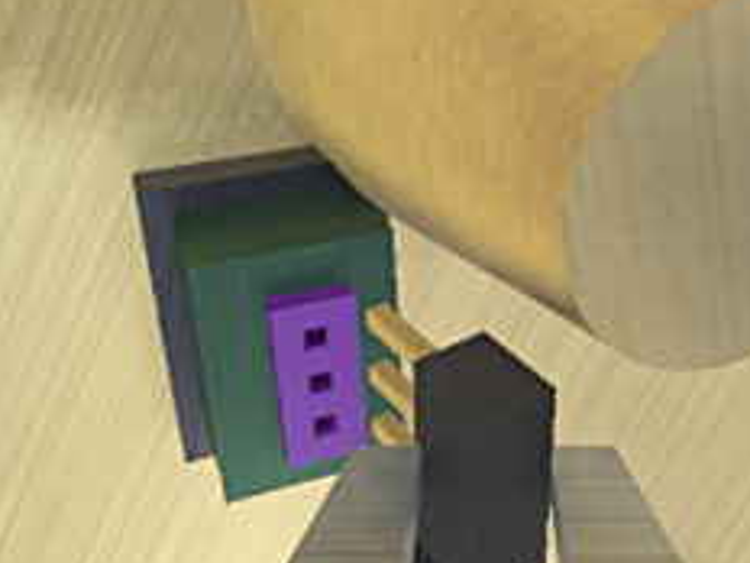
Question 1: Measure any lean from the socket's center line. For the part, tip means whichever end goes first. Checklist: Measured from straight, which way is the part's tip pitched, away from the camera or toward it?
The tip is pitched 7° toward the camera.
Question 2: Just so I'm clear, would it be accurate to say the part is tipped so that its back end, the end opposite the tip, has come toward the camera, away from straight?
No
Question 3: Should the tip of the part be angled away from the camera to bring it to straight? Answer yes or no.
yes
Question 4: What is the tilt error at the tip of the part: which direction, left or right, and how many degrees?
Left, 13°
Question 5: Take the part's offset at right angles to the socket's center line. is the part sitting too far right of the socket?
yes
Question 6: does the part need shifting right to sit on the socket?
no
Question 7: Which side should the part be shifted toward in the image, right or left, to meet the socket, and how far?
Left, 7.5 mm
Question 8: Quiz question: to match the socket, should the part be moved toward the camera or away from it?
Away from it
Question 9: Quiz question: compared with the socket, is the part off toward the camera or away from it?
Toward it
